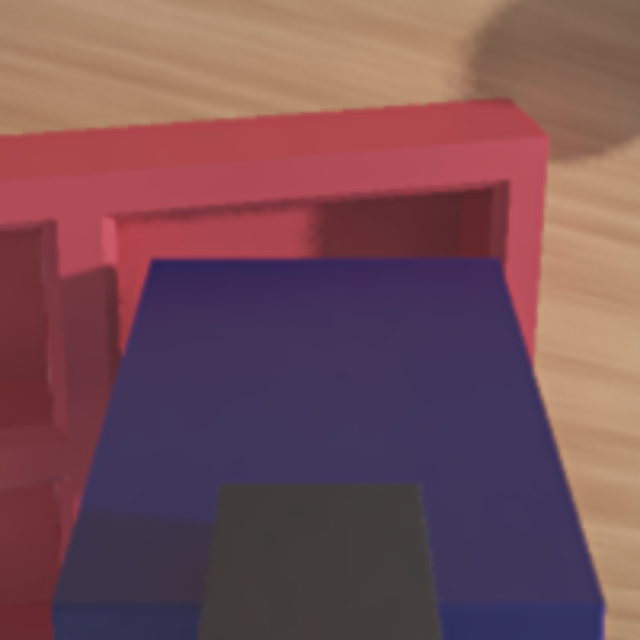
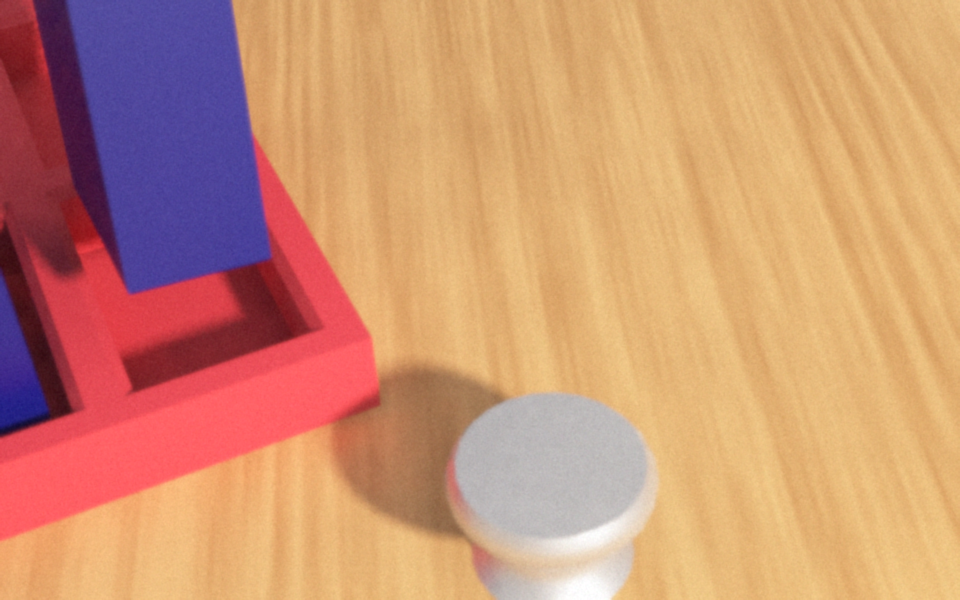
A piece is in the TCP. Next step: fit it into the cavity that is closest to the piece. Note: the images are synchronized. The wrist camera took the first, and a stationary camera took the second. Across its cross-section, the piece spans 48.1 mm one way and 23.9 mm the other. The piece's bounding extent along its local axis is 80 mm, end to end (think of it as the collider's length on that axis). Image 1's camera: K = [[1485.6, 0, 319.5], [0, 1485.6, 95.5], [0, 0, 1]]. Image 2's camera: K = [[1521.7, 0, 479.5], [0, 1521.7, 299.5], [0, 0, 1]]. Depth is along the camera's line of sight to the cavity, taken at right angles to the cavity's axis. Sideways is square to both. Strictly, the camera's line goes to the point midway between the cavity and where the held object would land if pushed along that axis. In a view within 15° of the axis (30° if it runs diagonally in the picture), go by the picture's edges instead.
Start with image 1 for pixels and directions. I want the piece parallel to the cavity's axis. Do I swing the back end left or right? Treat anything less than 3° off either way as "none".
Right
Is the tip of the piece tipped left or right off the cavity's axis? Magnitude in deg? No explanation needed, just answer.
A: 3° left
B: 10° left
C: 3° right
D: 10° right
D
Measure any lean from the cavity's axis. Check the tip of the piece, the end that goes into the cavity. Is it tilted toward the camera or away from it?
Away from it
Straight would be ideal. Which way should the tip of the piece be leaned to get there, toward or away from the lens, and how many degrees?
Toward the lens, 9°
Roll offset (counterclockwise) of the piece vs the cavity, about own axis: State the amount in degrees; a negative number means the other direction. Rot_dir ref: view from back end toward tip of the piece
0
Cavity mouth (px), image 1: [311, 306]
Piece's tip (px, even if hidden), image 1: [325, 335]
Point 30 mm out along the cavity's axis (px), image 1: [364, 416]
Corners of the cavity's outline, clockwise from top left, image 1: [116, 226], [497, 192], [487, 379], [125, 421]
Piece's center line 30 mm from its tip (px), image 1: [326, 441]
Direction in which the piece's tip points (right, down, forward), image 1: [0.00, -0.27, 0.96]
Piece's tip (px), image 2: [167, 221]
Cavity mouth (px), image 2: [176, 256]
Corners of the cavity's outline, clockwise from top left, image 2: [55, 194], [214, 147], [310, 324], [131, 385]
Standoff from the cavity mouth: 8.1 mm
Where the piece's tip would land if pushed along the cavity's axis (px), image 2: [175, 256]
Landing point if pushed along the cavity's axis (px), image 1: [312, 308]
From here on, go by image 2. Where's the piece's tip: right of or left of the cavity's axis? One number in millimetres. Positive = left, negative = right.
+0.2
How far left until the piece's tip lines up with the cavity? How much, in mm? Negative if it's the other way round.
-0.2
